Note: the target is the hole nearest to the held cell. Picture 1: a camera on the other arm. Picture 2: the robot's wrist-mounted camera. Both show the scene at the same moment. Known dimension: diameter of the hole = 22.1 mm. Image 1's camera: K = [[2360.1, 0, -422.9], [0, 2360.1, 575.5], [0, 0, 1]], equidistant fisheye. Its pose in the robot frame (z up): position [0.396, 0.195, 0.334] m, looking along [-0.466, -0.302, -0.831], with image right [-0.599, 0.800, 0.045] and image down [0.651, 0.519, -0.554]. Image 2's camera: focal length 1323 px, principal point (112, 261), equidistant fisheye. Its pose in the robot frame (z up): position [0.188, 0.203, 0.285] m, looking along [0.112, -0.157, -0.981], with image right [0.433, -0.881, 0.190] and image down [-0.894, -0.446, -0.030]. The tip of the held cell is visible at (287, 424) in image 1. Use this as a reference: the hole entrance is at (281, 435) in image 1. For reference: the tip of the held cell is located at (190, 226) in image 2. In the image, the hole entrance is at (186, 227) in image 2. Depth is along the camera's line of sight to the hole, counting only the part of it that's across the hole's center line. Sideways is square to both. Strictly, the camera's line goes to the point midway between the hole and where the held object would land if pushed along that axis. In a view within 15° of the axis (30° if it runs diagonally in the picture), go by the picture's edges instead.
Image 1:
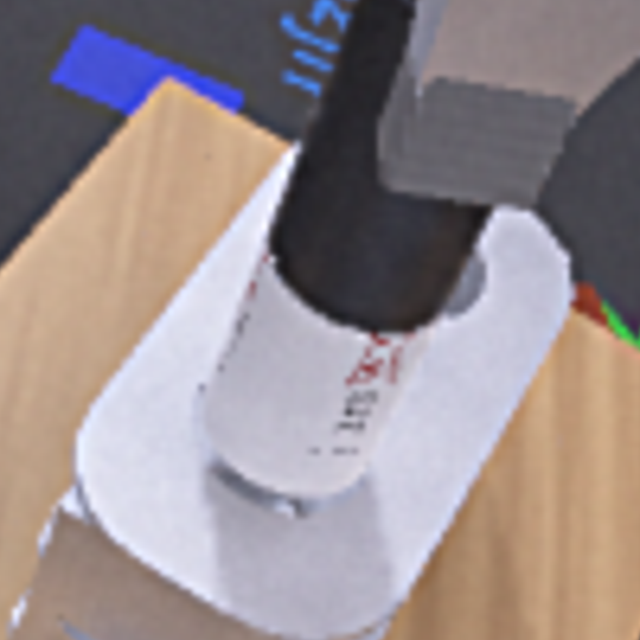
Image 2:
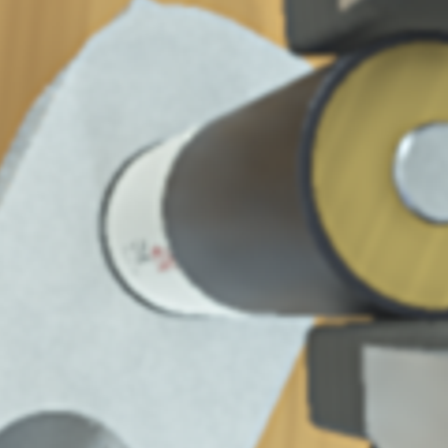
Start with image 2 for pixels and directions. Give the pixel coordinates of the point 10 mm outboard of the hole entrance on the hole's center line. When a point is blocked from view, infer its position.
(208, 222)

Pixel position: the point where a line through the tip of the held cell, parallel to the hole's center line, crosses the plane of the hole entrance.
(186, 227)

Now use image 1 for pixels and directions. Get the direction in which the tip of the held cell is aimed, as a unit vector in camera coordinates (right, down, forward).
[-0.04, 0.56, 0.83]

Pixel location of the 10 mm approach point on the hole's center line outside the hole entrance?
(306, 381)

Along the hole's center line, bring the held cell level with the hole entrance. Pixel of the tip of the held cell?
(282, 435)

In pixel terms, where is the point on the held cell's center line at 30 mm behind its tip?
(364, 251)

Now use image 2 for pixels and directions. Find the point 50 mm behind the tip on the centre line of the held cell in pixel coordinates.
(337, 195)
